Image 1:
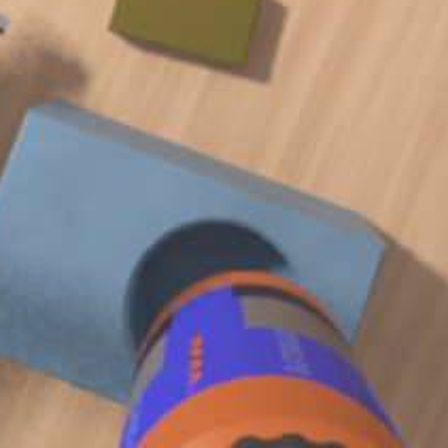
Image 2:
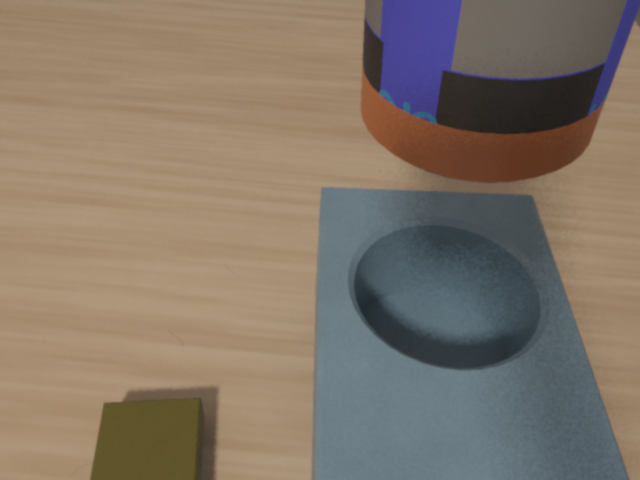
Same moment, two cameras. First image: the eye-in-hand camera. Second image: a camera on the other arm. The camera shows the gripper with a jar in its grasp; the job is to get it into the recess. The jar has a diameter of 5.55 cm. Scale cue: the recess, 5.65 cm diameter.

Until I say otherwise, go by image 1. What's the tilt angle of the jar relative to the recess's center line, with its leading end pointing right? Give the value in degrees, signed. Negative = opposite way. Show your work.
Leading end at (244, 384)
30 mm back along its center line: (252, 436)
If it were straight, that would be at (247, 442)
The difference has a component of 4.2 px right
At about 4.61 px/mm, that's 4.2 / 4.61 = 0.9 mm
Its back end leans asin(0.9 / 30) = 2° that way, so its leading end points left
So: -2
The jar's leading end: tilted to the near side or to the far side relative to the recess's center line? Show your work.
If it were straight, the jar would be seen about 21° from end-on
It's seen about 19° from end-on
Its back end leans 21 - 19 = 2° to the near side, so its leading end points to the far side
So: far side
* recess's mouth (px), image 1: (216, 314)
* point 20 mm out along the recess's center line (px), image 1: (215, 337)
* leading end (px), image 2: (472, 116)
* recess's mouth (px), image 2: (447, 285)
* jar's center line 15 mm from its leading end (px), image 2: (483, 60)
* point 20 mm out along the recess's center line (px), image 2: (460, 238)
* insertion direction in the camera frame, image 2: [-0.04, 0.70, 0.72]
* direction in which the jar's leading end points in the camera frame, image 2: [0.01, 0.71, 0.71]
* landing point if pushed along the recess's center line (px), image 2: (434, 267)
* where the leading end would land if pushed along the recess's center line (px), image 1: (240, 312)
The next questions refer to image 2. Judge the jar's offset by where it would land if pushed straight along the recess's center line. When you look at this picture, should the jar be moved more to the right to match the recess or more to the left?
right
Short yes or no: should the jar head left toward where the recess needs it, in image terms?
No
